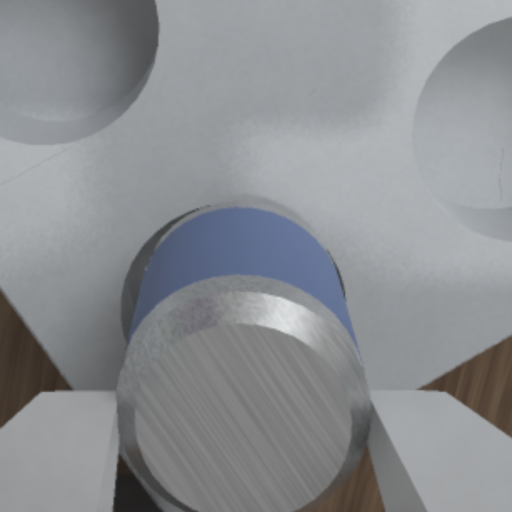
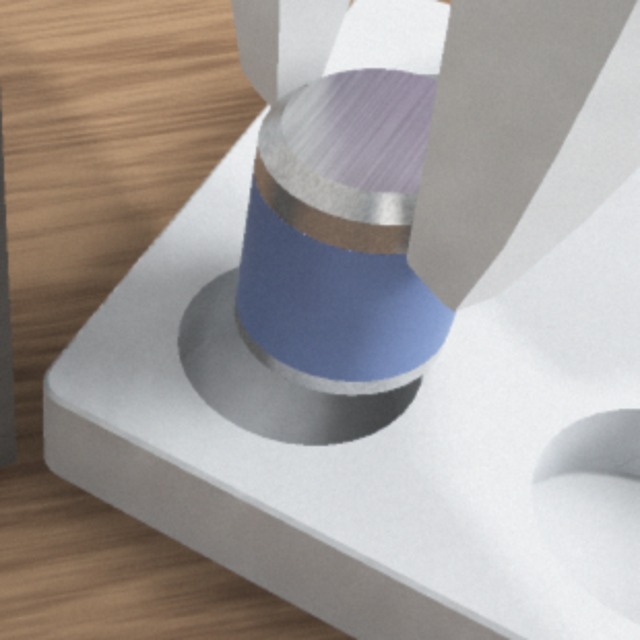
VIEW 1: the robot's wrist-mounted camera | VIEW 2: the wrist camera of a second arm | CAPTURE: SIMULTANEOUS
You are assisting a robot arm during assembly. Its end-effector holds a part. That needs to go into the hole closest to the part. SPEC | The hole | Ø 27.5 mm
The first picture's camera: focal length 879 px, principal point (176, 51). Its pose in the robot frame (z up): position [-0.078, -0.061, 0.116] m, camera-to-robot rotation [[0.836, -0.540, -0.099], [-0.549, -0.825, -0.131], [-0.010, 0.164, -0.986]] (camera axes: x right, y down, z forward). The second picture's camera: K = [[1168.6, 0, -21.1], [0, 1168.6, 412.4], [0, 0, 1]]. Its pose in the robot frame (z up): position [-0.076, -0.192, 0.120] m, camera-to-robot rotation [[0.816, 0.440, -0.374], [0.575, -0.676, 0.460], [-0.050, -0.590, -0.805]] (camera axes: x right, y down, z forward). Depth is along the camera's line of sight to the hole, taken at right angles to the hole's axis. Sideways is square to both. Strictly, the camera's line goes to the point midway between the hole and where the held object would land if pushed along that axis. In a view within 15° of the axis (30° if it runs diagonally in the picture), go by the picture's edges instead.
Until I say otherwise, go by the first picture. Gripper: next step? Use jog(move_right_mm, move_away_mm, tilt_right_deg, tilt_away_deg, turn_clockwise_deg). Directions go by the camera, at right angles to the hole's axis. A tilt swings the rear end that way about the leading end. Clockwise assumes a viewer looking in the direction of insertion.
jog(-1.2, 3.8, 3, 0, 0)
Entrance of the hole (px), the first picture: (233, 311)
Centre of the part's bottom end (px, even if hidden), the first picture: (240, 288)
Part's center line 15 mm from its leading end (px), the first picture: (241, 351)
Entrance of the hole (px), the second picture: (299, 346)
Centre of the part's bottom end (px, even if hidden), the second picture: (336, 328)
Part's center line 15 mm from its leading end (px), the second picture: (359, 228)
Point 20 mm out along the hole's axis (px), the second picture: (333, 220)
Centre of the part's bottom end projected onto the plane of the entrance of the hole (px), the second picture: (332, 340)
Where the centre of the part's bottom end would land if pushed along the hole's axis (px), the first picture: (239, 280)
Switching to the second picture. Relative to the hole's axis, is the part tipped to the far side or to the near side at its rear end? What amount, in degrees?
Far side, 2 degrees
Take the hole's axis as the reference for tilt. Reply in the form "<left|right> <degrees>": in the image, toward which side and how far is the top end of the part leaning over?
left 2
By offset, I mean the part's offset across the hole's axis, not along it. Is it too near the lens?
No
